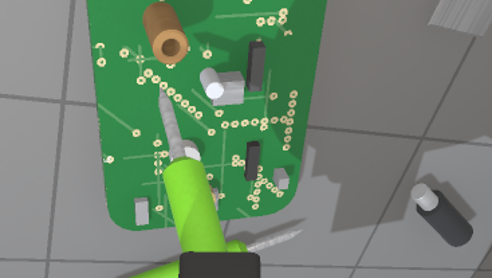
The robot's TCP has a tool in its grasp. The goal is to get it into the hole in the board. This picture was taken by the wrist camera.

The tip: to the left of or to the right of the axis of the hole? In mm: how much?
left, 4.5 mm
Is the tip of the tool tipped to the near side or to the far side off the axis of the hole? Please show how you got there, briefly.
If it were straight, the tool would be seen about 31° from end-on
It's seen about 54° from end-on
Its rear end leans 54 - 31 = 23° to the far side, so its tip points to the near side
So: near side
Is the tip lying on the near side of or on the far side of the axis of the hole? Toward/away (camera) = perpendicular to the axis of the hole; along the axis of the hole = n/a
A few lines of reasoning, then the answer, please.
Tip at (160, 87), hole at (171, 48)
Gap along the axis ≈ 2.9 mm
Pushed straight in, it lands at (158, 80)
Its miss has a component of 25.0 px to the far side
Scale that way ≈ 4.82 px/mm
Offset = 25.0 / 4.82 = 5.2 mm
So: far side
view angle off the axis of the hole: 28°
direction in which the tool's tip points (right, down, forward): [-0.25, -0.92, 0.30]
